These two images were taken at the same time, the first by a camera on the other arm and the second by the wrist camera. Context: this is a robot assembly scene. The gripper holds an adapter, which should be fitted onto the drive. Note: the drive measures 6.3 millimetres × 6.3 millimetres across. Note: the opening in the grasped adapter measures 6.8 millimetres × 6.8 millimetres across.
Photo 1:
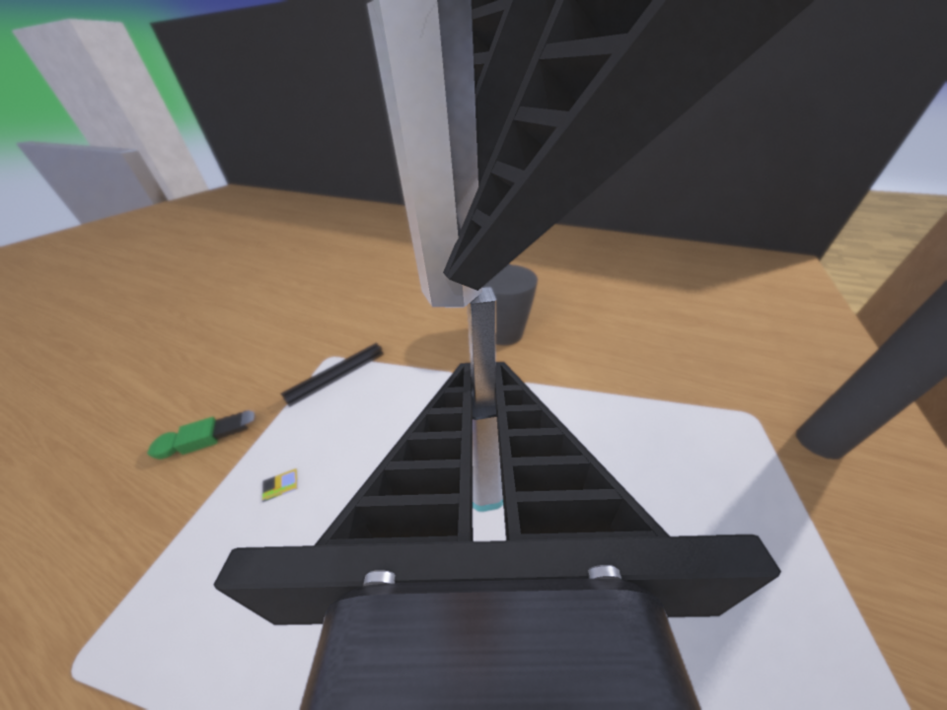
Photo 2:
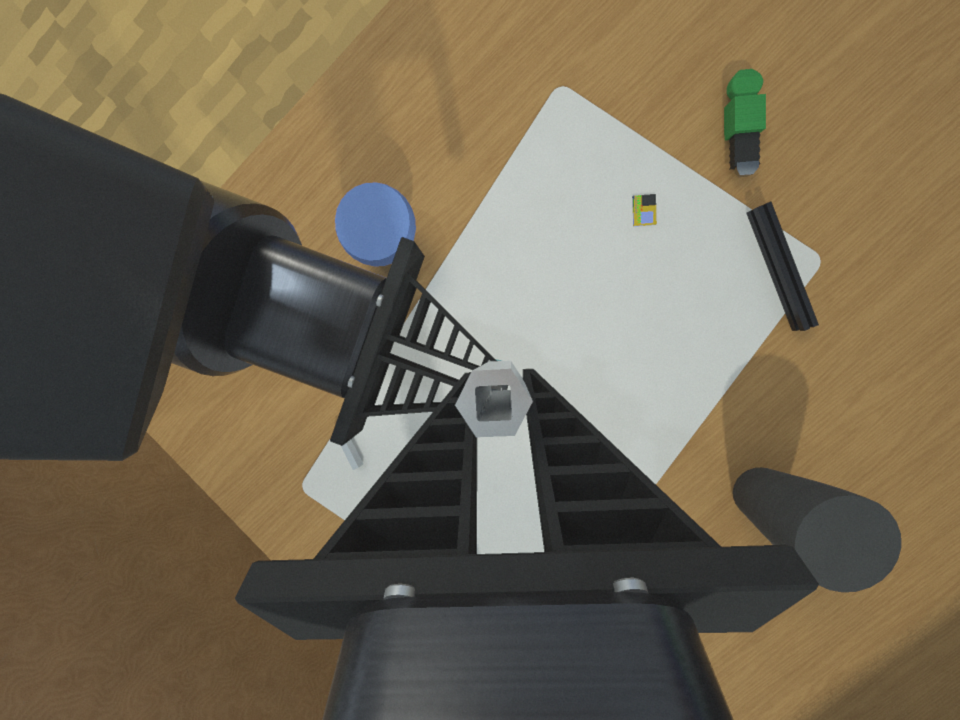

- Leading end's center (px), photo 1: [452, 292]
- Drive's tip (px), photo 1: [480, 295]
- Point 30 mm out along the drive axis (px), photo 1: [476, 147]
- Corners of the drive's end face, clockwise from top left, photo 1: [465, 289], [491, 286], [496, 300], [469, 303]
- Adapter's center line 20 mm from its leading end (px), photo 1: [442, 206]
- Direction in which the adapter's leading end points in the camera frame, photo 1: [0.05, 0.72, 0.69]
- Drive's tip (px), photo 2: [491, 397]
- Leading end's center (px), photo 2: [500, 380]
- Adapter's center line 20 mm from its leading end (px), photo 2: [498, 386]
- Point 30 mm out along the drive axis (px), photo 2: [488, 419]
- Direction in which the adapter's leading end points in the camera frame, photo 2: [0.09, -0.03, 1.00]
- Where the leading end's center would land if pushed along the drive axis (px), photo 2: [500, 380]
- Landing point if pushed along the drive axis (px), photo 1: [452, 294]

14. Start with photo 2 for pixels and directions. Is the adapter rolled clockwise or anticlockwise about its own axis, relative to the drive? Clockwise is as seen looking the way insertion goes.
Anticlockwise

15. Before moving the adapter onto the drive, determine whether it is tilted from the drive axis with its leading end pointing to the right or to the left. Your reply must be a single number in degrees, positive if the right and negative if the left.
2

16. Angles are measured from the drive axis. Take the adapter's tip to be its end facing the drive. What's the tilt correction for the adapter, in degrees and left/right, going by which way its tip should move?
2° left

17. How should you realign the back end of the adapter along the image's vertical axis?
Tilt it down

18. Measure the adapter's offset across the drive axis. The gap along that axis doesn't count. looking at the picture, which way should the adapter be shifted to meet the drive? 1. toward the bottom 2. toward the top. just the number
1

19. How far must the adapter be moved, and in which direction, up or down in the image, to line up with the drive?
6 mm down

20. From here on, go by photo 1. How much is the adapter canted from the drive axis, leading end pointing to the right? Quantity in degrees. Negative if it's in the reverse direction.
1

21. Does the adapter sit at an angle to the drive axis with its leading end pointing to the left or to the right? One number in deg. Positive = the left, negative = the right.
-1

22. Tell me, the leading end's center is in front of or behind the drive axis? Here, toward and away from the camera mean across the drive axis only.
Behind

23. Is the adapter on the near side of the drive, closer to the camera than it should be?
No

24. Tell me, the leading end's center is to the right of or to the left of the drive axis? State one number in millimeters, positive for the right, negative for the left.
-7

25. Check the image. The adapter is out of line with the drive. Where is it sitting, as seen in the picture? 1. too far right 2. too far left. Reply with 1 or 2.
2
